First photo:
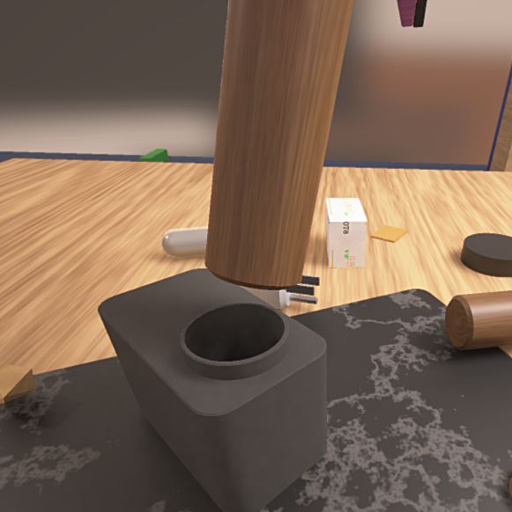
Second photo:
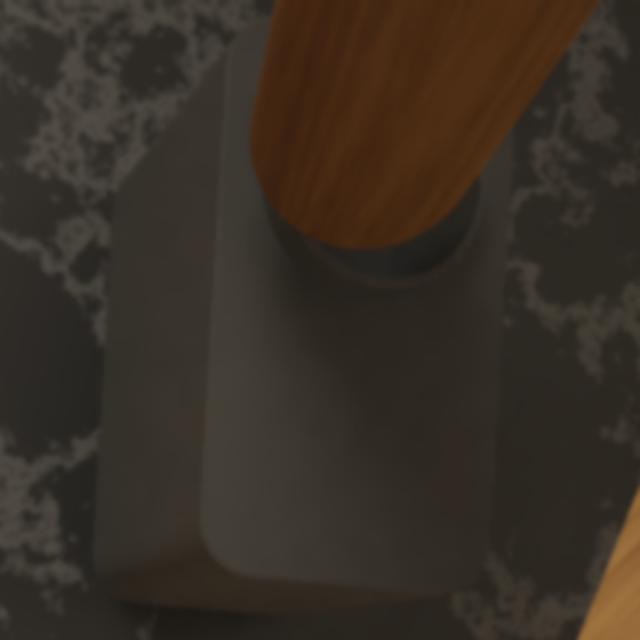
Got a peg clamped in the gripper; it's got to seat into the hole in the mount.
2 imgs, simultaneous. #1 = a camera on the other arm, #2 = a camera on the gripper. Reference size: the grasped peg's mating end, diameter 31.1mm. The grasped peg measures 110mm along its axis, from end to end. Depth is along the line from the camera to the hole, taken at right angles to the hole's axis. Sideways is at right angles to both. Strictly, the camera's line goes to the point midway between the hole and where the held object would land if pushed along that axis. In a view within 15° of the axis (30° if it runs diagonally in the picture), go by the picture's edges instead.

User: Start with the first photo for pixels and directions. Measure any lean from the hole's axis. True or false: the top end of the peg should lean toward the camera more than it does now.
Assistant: True

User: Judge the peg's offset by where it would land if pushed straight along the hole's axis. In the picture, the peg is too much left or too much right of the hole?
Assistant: Too much right

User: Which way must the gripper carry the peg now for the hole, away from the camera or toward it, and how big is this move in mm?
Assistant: Toward the camera, 8.8 mm.

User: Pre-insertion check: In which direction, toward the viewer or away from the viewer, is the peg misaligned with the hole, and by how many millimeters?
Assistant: Away from the viewer, 8.8 mm

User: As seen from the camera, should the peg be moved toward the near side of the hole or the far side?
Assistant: near

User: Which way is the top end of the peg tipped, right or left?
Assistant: It's tipped right.

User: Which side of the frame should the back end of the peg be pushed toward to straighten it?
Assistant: Left

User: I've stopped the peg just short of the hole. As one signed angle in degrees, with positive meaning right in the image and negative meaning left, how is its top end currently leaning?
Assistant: 15°
